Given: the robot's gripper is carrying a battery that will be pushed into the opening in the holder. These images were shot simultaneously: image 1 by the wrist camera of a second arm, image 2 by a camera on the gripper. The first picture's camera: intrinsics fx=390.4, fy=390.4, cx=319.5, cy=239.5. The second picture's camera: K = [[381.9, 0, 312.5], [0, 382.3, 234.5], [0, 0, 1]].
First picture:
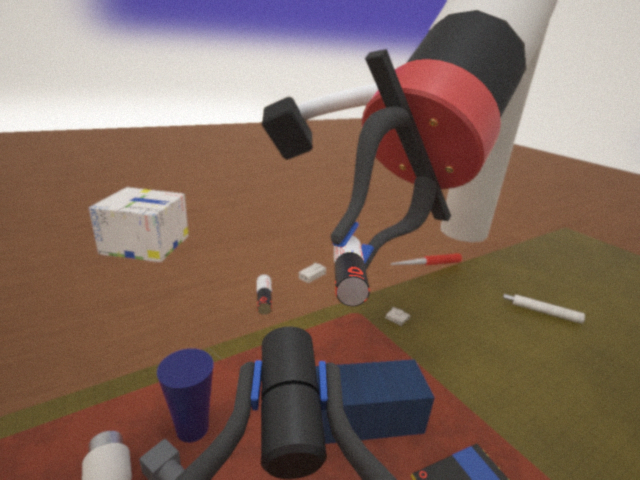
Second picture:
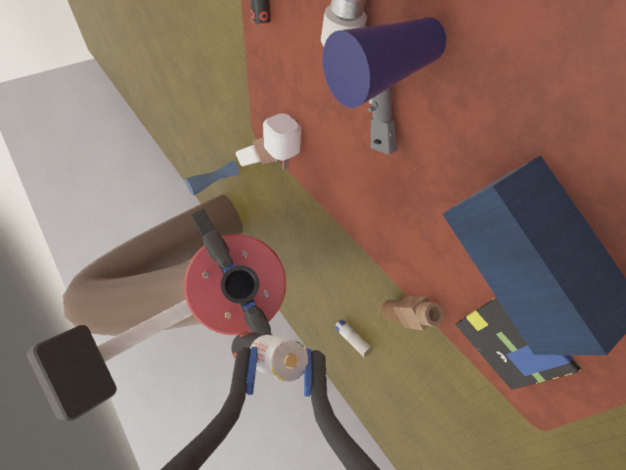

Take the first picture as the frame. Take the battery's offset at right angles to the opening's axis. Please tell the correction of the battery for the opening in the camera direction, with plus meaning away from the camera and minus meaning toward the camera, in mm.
+6.6 mm
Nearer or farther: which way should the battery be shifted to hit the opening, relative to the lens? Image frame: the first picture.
Farther
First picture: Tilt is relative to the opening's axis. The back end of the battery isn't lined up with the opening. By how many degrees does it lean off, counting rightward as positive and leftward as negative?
+6°
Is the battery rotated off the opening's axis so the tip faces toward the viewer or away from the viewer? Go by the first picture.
Toward
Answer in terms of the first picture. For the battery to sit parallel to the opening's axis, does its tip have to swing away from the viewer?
Yes
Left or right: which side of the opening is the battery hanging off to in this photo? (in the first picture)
right
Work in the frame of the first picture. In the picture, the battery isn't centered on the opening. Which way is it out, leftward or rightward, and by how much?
Rightward, 29.1 mm
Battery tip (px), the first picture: [352, 291]
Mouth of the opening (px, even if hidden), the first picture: [287, 343]
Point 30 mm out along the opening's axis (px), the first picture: [284, 290]
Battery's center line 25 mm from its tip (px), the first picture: [349, 266]
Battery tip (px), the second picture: [246, 347]
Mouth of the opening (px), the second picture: [240, 284]
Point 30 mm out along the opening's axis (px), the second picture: [239, 280]
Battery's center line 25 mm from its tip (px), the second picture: [265, 352]
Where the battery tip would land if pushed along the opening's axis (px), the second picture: [245, 343]
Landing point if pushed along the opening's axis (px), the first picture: [360, 320]
